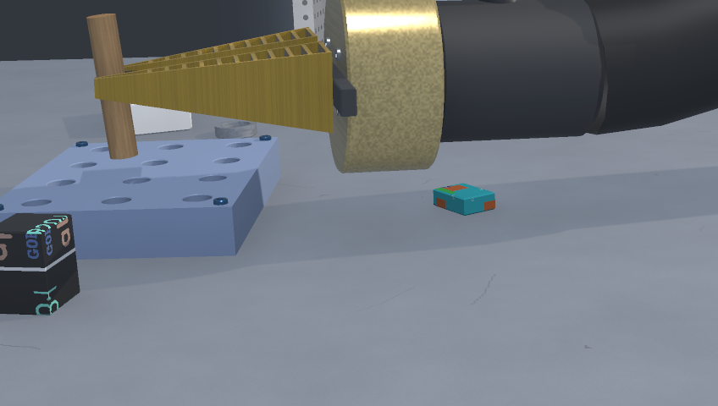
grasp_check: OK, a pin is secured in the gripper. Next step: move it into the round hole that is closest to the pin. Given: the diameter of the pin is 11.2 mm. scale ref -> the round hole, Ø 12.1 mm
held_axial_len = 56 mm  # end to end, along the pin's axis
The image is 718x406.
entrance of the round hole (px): [116, 200]
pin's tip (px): [124, 155]
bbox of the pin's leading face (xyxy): [110, 152, 138, 159]
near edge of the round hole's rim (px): [116, 203]
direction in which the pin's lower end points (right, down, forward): [0.11, 0.96, 0.27]
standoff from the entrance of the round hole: 19.9 mm
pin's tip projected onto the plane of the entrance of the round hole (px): [128, 203]
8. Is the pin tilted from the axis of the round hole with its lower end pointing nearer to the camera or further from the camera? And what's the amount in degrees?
0°
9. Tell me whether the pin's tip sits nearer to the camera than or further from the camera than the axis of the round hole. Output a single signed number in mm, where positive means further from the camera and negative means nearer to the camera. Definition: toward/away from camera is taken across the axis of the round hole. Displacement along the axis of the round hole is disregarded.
-8.4
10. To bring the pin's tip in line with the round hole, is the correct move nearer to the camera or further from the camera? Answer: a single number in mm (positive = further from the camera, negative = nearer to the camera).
8.4
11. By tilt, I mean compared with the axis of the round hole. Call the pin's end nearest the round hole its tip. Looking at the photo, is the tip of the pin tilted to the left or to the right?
To the right.
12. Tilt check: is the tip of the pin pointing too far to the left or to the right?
right
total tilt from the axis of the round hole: 3°
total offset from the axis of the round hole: 9.7 mm
